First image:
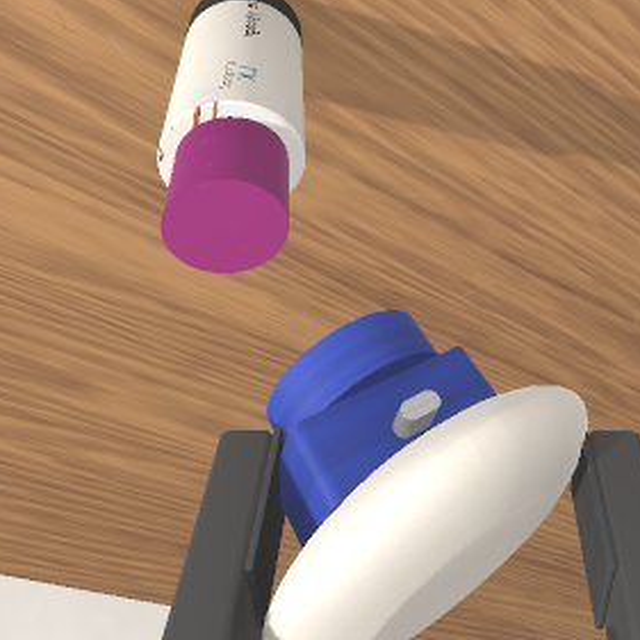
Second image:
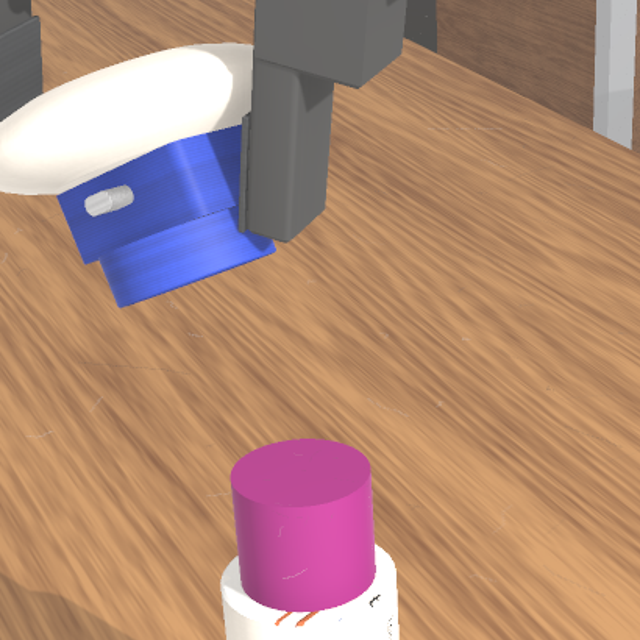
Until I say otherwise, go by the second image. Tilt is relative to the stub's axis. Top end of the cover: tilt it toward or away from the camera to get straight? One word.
toward
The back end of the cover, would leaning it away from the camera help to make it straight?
No
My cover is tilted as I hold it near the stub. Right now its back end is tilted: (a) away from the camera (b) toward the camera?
a
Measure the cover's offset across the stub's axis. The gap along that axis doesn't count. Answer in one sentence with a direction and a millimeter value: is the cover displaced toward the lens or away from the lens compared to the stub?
It is displaced 17 mm away from the lens.
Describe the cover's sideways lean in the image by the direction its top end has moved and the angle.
Left, 16°
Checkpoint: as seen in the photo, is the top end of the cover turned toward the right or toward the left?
left
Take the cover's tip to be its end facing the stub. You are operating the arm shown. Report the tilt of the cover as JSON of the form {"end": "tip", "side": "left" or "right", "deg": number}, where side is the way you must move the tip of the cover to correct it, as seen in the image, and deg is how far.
{"end": "tip", "side": "left", "deg": 16}
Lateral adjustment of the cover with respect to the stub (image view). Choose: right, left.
Right
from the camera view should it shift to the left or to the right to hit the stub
to the right
